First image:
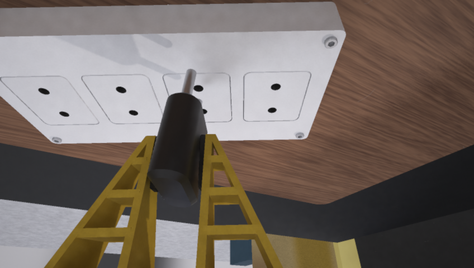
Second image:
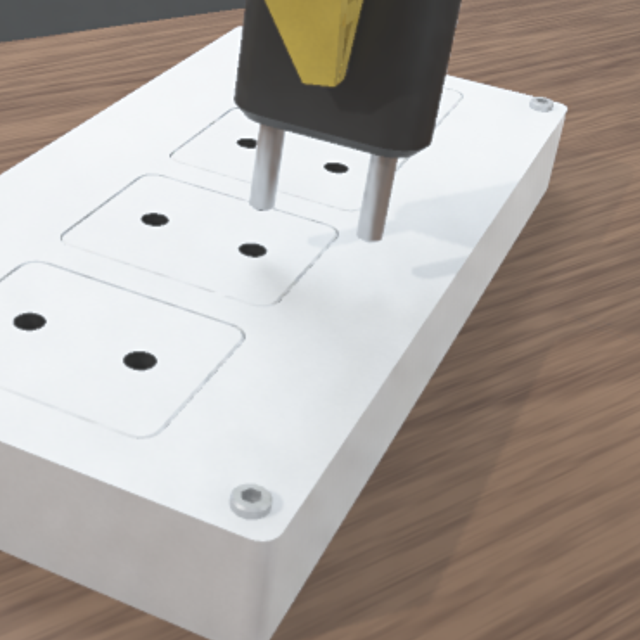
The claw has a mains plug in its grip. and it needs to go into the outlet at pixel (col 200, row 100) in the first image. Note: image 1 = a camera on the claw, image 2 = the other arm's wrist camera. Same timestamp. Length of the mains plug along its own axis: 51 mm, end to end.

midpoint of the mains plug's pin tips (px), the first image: (195, 87)
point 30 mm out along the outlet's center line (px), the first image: (197, 149)
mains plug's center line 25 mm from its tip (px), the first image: (185, 133)
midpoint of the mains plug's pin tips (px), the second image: (314, 222)
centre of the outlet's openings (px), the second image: (203, 234)
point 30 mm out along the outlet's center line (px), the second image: (215, 69)
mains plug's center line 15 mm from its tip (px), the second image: (328, 135)
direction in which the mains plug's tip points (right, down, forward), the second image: [-0.13, 0.87, 0.48]
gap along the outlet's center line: 9 mm
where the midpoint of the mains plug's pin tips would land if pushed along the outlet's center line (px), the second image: (308, 268)
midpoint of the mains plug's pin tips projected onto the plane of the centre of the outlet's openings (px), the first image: (196, 73)

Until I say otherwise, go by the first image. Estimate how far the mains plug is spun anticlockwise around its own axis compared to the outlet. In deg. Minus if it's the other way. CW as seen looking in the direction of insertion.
+0.9

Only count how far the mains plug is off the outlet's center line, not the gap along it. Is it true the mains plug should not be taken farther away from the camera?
No

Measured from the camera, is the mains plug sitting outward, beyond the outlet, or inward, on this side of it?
Inward

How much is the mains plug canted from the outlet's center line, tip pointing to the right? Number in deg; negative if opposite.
+4.7

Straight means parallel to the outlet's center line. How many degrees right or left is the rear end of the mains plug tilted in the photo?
4.7° left.
